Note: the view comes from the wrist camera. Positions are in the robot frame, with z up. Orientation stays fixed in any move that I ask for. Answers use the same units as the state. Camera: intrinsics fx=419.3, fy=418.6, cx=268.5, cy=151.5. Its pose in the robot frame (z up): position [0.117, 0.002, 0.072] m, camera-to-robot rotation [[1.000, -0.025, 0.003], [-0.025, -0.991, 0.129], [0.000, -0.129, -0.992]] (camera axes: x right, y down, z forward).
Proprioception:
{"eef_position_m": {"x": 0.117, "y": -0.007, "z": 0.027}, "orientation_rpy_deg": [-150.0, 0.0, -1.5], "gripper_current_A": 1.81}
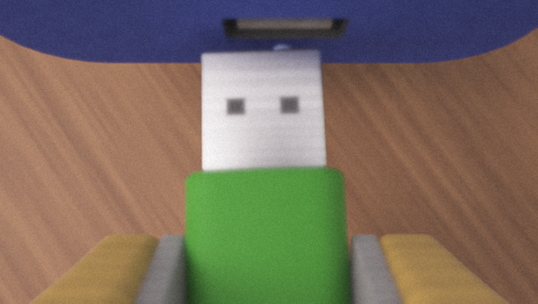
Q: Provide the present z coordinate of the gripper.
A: 0.027 m

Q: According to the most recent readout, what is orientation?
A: [-150.0, 0.0, -1.5]
